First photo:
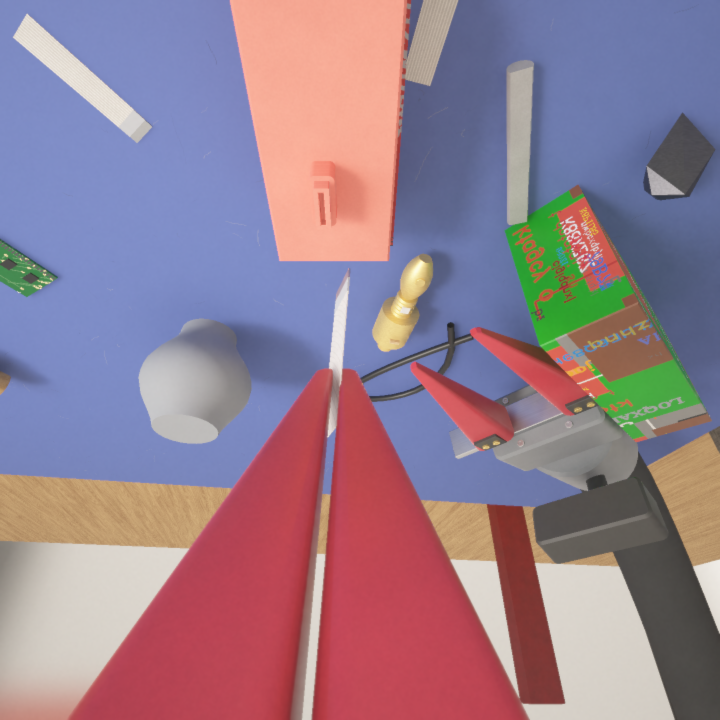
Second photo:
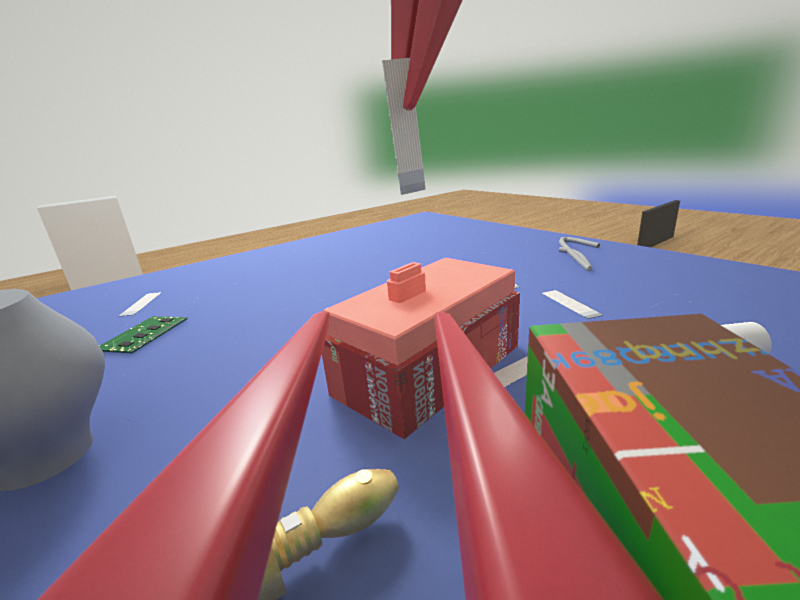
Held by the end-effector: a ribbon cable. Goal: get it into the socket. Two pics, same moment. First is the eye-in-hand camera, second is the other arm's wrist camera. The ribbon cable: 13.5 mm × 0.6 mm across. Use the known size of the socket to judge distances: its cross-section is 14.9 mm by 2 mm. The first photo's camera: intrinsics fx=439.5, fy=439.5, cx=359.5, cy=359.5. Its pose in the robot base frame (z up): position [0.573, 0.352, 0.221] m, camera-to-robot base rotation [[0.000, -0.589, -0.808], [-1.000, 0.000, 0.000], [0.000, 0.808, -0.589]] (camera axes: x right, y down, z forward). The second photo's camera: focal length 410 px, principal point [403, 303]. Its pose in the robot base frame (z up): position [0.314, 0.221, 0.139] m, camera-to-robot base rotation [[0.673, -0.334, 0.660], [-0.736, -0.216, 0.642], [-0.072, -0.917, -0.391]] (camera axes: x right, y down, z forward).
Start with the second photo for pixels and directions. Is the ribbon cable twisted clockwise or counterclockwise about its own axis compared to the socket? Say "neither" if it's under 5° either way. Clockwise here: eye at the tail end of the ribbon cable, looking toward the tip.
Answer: clockwise
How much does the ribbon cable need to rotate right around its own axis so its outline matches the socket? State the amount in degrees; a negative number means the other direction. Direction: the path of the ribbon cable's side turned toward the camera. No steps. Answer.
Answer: 20.7
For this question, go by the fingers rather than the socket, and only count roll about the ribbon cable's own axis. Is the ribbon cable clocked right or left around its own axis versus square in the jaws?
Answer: left
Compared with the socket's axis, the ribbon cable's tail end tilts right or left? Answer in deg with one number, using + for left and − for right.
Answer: 4.0
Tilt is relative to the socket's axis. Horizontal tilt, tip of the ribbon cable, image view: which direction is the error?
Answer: Right
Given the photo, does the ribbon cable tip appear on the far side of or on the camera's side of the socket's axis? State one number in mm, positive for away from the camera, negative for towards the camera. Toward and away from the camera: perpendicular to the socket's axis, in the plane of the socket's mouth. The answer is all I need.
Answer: -6.3
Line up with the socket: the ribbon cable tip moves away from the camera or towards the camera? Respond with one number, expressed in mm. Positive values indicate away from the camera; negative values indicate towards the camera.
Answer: 6.3
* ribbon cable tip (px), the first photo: [343, 281]
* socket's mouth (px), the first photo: [322, 209]
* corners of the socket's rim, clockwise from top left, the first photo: [318, 193], [323, 193], [326, 225], [321, 225]
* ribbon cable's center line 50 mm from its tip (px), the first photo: [331, 412]
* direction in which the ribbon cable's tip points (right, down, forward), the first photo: [0.05, -0.84, 0.55]
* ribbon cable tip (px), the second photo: [413, 192]
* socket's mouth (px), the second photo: [405, 267]
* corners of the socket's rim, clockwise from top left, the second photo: [394, 271], [413, 263], [416, 264], [397, 271]
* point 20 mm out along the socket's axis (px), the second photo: [402, 231]
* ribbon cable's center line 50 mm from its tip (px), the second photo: [398, 76]
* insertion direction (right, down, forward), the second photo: [0.07, 0.92, 0.39]
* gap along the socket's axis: 40.1 mm
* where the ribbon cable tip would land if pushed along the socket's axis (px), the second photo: [418, 270]
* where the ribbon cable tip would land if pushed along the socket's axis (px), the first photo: [345, 210]
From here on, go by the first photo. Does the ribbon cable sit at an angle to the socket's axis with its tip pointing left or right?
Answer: right
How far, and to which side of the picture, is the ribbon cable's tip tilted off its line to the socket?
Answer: 2.3° to the right
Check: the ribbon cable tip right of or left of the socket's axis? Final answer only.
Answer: right
